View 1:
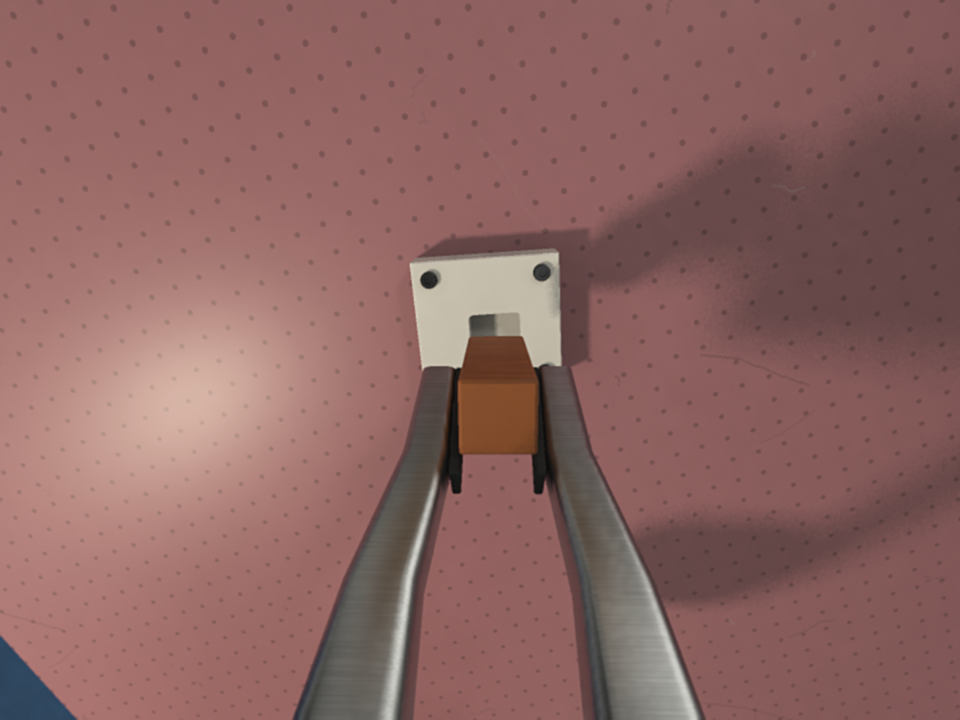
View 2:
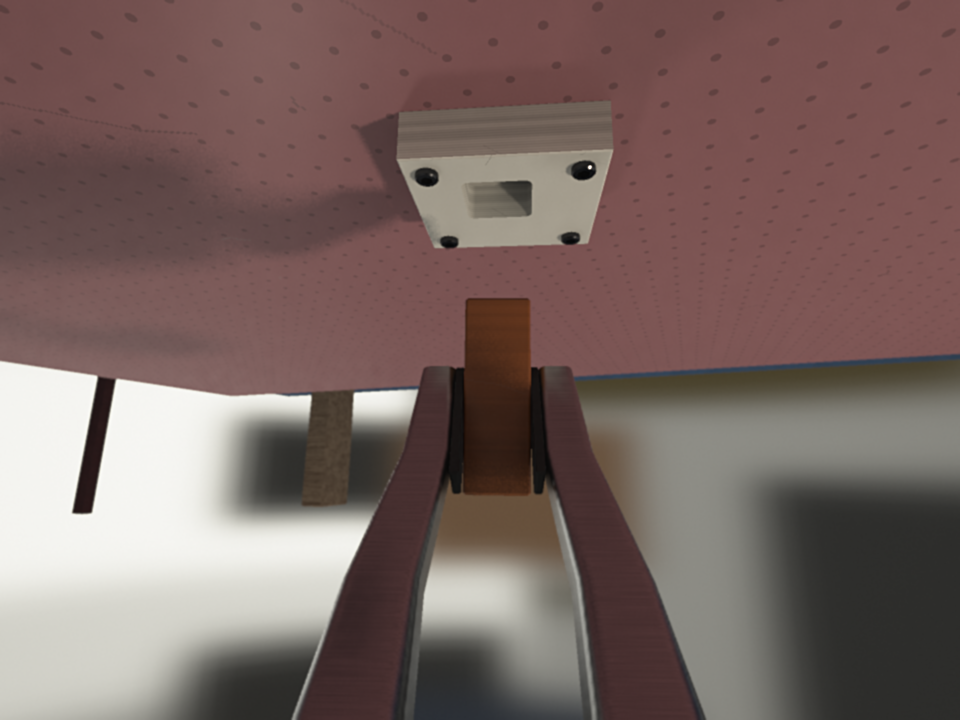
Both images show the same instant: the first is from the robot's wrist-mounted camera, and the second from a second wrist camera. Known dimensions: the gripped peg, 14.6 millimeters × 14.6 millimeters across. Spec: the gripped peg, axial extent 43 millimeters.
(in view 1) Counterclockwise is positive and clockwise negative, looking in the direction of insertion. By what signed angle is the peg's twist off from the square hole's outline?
-3.5°
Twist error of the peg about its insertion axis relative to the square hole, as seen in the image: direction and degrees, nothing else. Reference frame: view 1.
clockwise 3.5°
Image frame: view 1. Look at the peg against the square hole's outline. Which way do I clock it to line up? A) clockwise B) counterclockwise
B
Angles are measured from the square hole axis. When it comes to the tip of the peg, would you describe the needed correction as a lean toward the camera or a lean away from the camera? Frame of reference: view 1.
Toward
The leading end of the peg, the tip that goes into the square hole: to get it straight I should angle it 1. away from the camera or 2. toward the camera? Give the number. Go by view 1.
2
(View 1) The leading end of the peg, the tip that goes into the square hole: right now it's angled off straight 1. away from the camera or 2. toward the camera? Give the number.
1
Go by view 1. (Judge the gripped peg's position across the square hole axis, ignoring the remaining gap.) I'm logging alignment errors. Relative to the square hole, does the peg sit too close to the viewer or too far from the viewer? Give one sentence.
It sits too close to the viewer.
